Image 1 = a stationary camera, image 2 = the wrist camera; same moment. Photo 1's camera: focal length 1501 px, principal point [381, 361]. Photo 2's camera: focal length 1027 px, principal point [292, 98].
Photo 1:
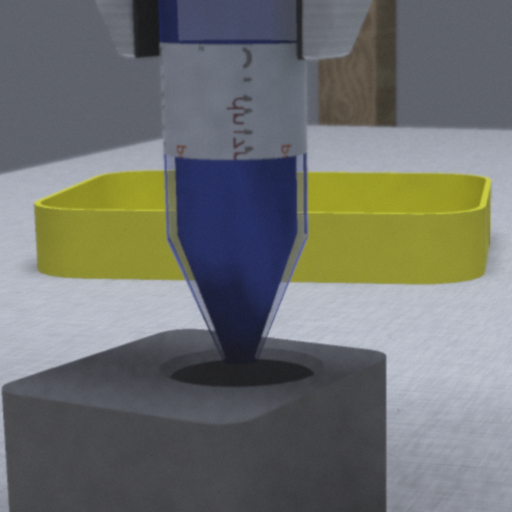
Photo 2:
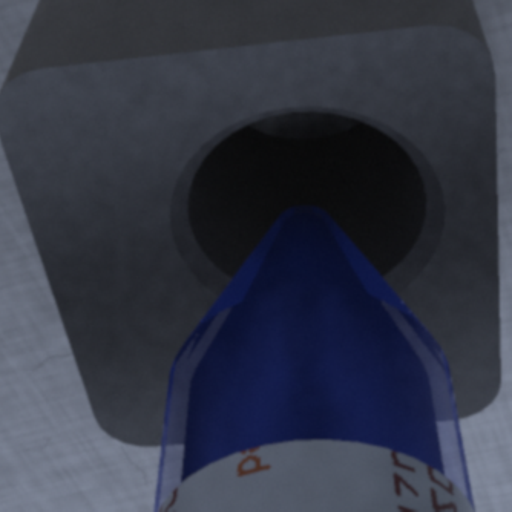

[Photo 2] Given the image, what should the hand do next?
It's lined up and straight, so push it straight in.
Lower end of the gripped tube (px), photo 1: [240, 360]
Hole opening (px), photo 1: [242, 366]
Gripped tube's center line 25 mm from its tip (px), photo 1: [237, 239]
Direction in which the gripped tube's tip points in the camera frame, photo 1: [0.00, 0.97, 0.24]
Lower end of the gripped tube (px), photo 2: [304, 228]
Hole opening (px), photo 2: [307, 221]
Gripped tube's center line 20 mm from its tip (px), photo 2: [308, 351]
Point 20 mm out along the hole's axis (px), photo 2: [311, 342]
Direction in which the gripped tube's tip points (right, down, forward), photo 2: [-0.01, -0.54, 0.84]
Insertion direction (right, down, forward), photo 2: [-0.01, -0.54, 0.84]
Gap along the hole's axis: 1.2 mm
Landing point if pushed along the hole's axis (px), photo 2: [304, 221]
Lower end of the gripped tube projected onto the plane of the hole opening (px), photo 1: [240, 366]
